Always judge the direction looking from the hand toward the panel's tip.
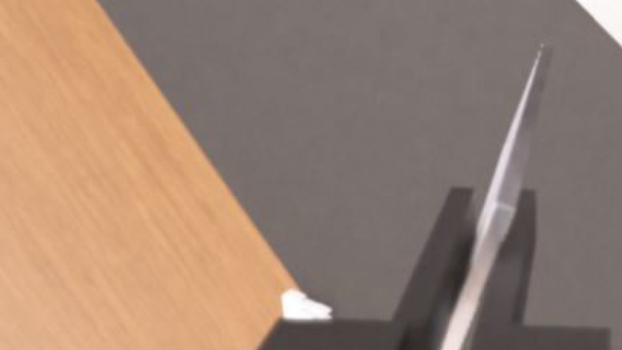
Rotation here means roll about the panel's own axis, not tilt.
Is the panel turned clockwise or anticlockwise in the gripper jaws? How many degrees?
clockwise, 20 degrees
